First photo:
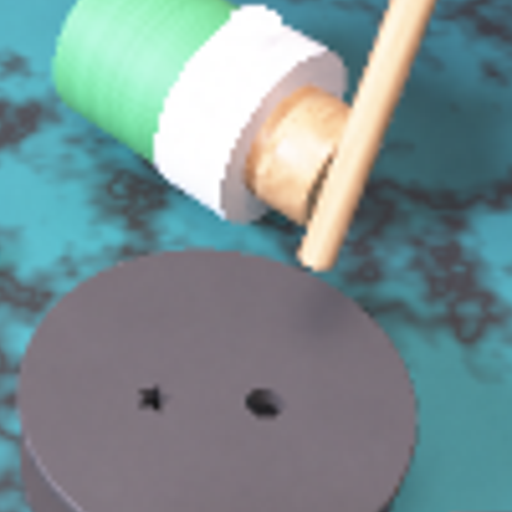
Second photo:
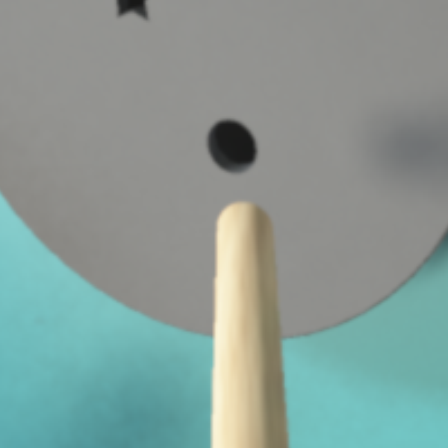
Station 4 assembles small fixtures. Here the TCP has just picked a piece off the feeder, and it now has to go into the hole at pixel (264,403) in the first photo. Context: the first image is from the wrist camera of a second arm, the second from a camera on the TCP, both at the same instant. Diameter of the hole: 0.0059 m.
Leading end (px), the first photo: x=316, y=259
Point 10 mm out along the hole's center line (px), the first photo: x=274, y=363
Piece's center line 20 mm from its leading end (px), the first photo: x=362, y=138
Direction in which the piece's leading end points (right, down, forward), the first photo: [-0.17, 0.77, 0.62]
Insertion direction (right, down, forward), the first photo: [0.00, 0.63, 0.77]
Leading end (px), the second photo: x=245, y=230
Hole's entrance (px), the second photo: x=232, y=146
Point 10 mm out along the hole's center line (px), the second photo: x=207, y=174
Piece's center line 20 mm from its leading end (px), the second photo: x=248, y=322
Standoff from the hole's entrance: 25 mm
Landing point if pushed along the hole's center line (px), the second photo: x=303, y=149
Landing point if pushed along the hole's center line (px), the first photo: x=289, y=369
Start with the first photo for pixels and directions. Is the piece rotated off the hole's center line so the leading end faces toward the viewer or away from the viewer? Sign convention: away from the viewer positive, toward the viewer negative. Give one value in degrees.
-14
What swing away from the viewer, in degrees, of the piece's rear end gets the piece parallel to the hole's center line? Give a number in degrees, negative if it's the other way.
-14
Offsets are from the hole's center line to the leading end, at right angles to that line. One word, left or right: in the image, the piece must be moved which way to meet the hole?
left
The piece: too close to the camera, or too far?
Too far
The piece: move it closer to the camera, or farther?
Closer
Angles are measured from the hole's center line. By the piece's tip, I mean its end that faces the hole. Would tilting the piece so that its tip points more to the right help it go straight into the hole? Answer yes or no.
yes
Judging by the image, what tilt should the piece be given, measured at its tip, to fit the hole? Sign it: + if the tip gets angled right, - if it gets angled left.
6°
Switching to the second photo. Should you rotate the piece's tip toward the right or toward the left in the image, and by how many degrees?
Toward the right, 15°
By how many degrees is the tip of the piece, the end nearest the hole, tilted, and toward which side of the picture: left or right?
15° to the left
